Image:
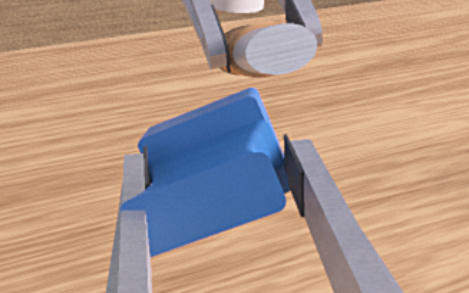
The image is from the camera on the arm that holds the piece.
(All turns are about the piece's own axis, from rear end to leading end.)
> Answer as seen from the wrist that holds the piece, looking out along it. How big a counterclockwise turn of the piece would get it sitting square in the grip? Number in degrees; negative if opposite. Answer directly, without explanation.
-18.0
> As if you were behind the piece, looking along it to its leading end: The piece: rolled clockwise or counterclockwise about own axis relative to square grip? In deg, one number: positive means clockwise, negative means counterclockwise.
-18.0
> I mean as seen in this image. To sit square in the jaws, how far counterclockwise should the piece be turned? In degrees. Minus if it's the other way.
-18.0
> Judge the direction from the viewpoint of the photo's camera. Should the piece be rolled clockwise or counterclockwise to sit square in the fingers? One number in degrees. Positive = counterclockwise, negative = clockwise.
-18.0
